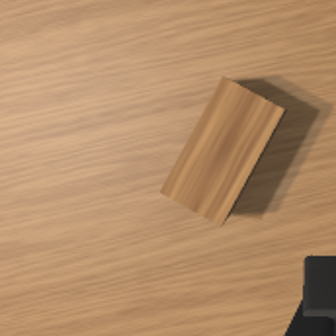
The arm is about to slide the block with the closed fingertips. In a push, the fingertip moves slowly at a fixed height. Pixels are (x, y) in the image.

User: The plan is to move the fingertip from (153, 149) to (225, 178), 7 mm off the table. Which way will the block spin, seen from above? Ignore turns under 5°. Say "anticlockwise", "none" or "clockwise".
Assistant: anticlockwise
